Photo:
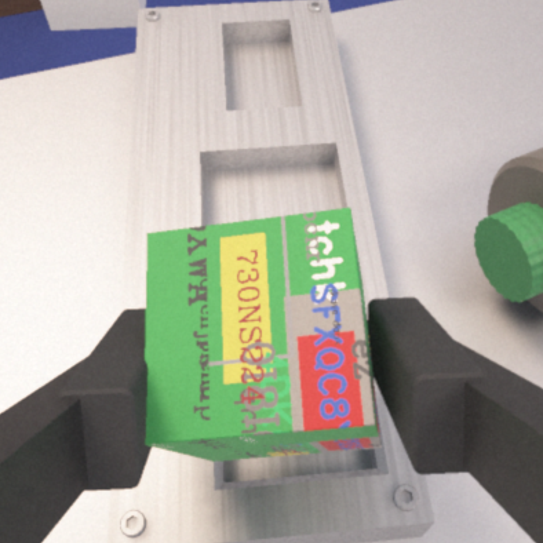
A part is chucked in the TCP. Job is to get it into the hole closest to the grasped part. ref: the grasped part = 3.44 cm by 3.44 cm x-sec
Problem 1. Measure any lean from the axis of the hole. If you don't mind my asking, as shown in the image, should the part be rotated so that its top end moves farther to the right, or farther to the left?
Its top end should move 8.8° farther to the right.
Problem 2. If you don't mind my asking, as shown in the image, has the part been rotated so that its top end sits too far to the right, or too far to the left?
Its top end sits 8.8° too far to the left.
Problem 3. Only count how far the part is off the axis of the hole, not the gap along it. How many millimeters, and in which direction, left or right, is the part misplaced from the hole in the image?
0.9 mm, left
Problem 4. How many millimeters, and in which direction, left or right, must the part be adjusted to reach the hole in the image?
0.9 mm, right
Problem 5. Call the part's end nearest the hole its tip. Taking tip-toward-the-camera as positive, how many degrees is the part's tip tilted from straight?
-12.6 degrees
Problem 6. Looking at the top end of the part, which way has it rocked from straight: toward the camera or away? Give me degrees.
Toward the camera, 12.6°
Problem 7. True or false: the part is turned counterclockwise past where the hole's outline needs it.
False
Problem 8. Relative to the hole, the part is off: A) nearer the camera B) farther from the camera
A
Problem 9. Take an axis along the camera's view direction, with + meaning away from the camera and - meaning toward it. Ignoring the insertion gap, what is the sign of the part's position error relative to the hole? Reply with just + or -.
-
